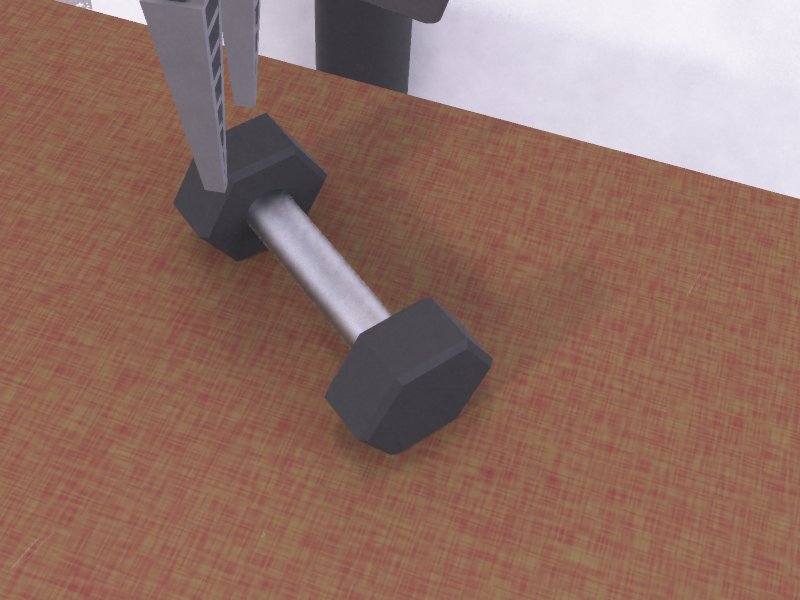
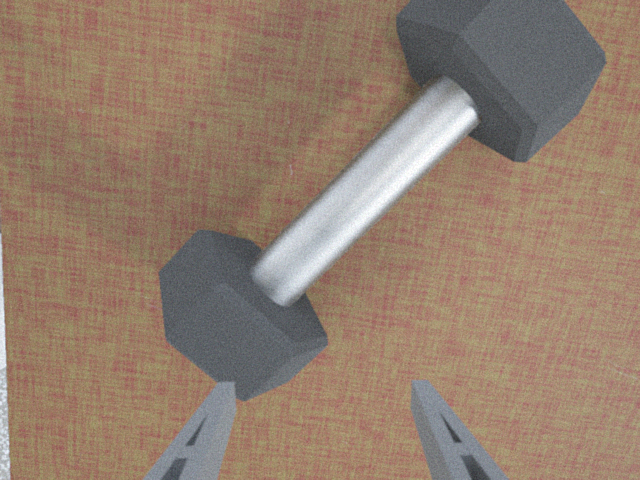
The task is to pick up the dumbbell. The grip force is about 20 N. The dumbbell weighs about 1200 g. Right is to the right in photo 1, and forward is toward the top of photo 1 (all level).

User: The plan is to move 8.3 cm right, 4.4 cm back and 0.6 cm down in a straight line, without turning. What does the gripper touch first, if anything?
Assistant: Nothing
